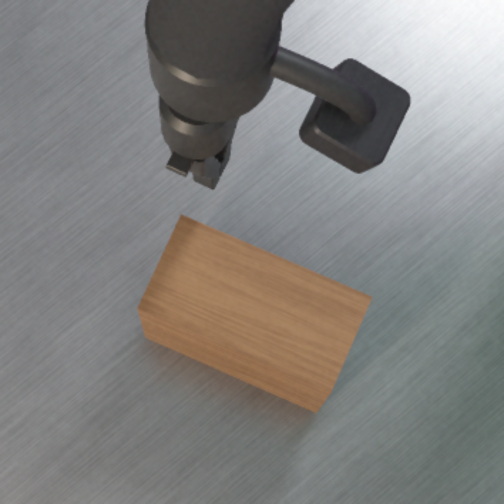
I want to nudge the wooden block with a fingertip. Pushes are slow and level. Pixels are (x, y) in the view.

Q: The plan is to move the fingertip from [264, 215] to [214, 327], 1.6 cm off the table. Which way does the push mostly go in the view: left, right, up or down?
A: down

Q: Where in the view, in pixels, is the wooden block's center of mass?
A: [252, 318]

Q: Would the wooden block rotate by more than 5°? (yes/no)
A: yes
